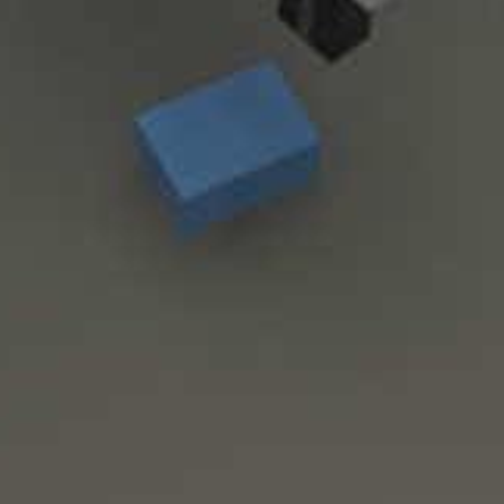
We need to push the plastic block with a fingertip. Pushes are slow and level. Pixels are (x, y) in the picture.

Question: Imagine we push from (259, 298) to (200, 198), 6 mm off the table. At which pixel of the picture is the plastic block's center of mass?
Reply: (227, 147)

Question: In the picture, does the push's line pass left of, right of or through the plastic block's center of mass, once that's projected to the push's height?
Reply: Left of it

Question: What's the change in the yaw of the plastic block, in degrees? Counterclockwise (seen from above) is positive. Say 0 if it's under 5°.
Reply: -36
